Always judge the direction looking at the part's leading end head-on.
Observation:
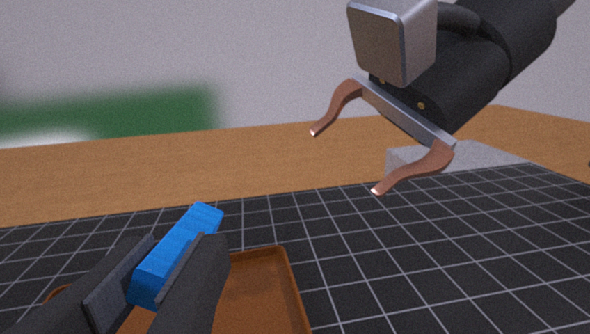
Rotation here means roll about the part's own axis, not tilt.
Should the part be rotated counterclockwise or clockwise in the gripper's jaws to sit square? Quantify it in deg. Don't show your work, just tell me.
Clockwise, 28°
